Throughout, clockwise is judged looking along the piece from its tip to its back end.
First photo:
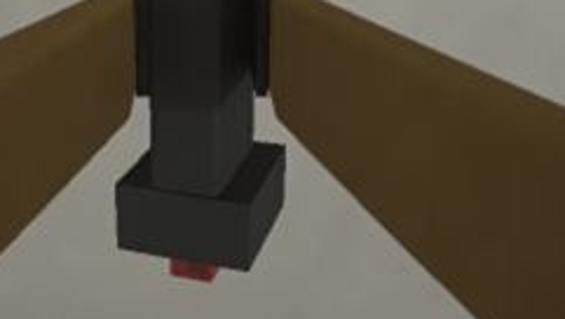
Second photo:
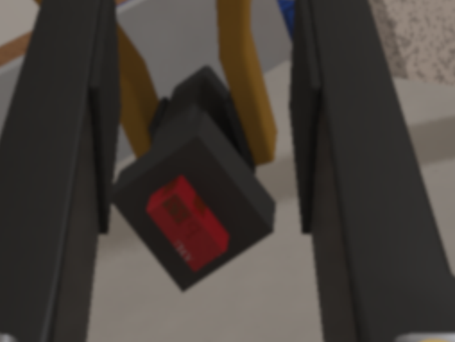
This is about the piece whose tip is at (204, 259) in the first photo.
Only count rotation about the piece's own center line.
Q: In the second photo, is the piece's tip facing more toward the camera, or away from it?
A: Toward

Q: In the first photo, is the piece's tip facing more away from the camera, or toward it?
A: Away

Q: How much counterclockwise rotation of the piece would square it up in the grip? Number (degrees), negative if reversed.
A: -19
